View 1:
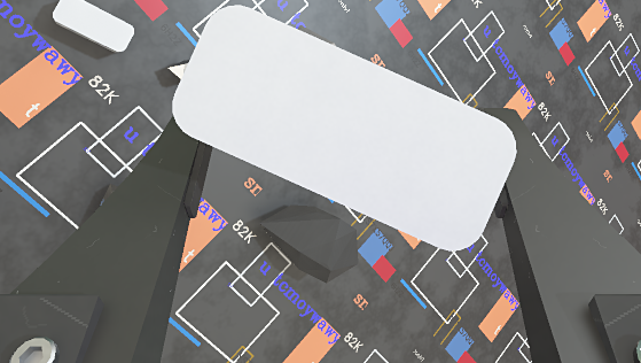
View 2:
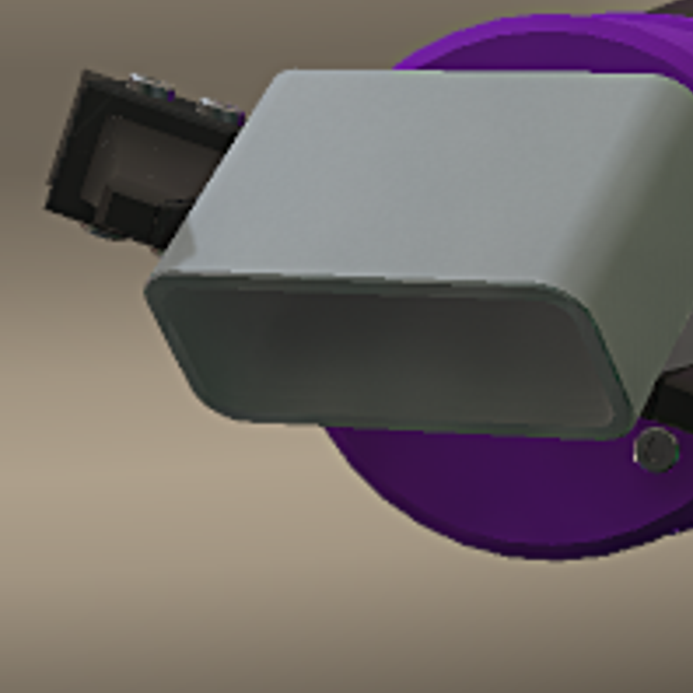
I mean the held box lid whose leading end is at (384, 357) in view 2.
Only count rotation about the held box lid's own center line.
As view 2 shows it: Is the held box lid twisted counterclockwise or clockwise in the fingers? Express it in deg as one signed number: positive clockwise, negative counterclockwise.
-24
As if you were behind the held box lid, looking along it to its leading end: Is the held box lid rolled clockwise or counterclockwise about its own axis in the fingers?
Clockwise
